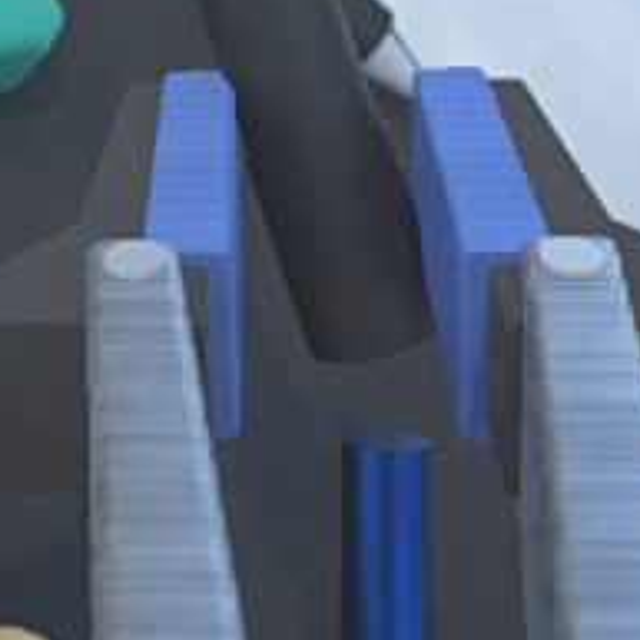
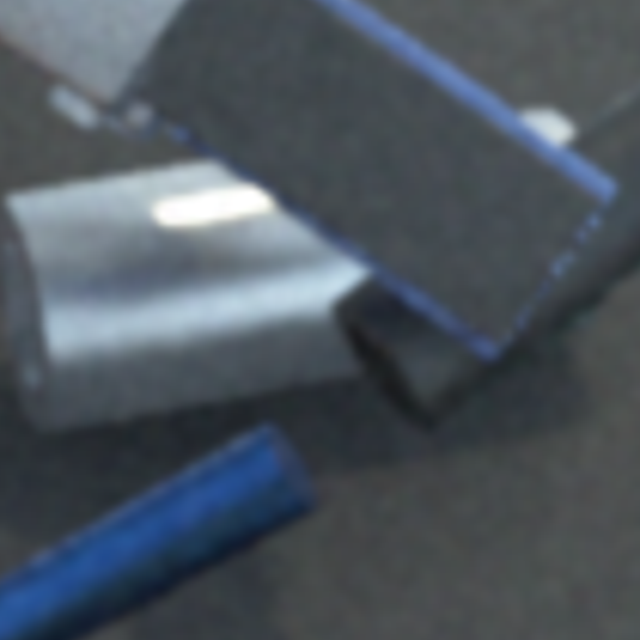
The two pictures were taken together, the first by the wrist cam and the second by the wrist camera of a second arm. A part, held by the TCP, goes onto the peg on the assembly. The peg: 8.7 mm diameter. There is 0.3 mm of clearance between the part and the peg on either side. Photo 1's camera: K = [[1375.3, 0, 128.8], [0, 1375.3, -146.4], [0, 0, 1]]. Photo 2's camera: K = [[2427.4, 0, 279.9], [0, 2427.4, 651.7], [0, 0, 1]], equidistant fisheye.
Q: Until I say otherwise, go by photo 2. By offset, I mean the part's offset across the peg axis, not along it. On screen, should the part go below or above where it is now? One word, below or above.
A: below

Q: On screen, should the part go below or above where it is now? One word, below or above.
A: below

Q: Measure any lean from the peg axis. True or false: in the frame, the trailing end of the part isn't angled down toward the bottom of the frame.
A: True

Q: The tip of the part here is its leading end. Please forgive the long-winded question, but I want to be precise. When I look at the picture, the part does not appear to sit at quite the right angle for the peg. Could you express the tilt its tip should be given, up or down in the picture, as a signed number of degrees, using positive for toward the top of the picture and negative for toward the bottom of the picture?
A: +7°

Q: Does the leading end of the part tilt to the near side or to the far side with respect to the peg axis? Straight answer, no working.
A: Near side

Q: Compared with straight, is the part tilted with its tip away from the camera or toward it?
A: It's tilted with its tip toward the camera.

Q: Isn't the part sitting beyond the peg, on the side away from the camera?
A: Yes

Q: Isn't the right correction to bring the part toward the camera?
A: Yes
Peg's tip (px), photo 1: (385, 439)
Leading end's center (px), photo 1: (380, 332)
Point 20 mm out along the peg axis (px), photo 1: (385, 231)
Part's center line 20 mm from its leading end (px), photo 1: (312, 135)
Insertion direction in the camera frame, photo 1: [-0.03, 0.99, -0.16]
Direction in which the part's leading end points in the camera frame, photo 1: [0.32, 0.95, -0.07]
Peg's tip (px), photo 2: (293, 468)
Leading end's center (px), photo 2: (378, 367)
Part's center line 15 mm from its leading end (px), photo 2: (514, 268)
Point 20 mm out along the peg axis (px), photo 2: (492, 357)
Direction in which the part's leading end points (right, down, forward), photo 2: [-0.80, 0.60, -0.08]
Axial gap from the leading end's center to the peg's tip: 11 mm
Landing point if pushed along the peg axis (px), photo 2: (271, 427)
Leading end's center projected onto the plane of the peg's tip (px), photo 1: (380, 450)
